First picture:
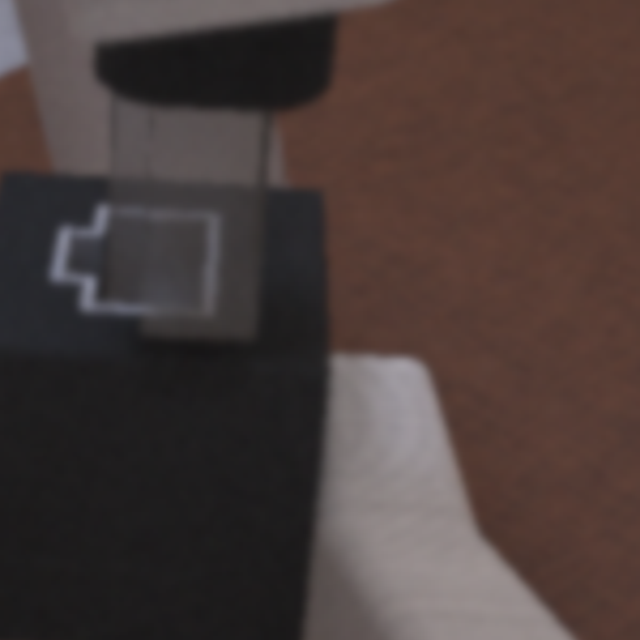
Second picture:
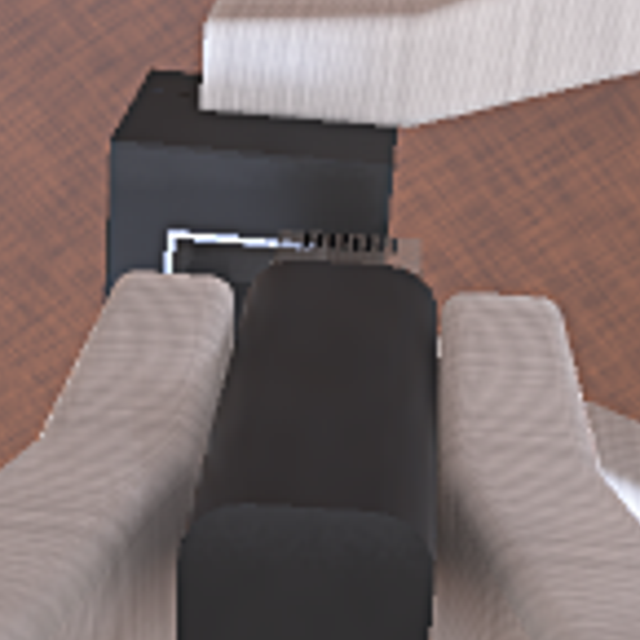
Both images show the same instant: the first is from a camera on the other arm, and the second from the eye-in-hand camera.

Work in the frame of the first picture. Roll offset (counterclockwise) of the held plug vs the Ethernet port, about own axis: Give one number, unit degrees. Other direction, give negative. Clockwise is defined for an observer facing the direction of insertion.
1.3
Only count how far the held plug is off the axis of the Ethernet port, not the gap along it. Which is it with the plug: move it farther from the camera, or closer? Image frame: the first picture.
Move it farther from the camera, 9 mm.
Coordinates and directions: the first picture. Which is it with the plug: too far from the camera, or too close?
Too close to the camera, 9 mm.
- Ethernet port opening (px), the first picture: [153, 259]
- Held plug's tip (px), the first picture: [199, 288]
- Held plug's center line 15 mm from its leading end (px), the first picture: [212, 59]
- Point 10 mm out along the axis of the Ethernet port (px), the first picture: [159, 121]
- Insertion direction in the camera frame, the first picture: [-0.04, 0.84, 0.54]
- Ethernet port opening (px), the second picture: [243, 283]
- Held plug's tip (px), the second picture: [349, 271]
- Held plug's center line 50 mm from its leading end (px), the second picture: [309, 574]
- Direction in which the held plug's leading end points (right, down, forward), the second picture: [0.02, -0.35, 0.94]
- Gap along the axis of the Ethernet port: 3 mm
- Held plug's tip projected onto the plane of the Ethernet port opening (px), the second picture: [351, 257]
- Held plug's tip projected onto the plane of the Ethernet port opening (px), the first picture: [196, 335]
